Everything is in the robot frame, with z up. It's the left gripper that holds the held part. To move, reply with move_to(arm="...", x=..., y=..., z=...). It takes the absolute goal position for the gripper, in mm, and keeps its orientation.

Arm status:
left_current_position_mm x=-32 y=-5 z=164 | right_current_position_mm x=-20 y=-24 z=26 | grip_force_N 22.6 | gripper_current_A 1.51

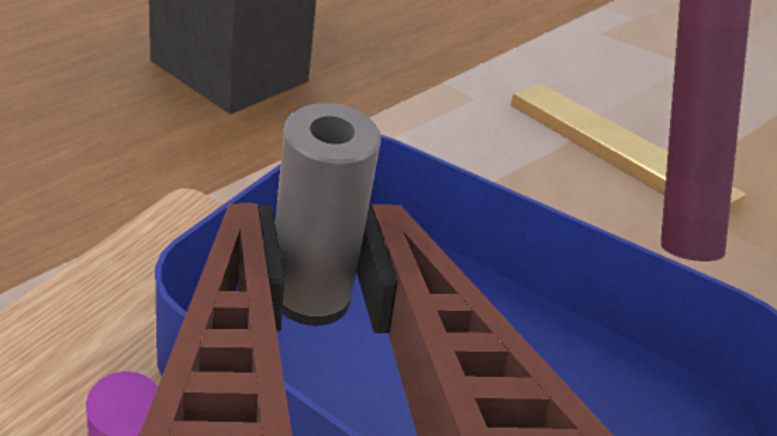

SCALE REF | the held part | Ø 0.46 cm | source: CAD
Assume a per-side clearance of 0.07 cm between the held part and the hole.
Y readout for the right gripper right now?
-24
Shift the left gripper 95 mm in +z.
move_to(arm="left", x=-32, y=-5, z=259)
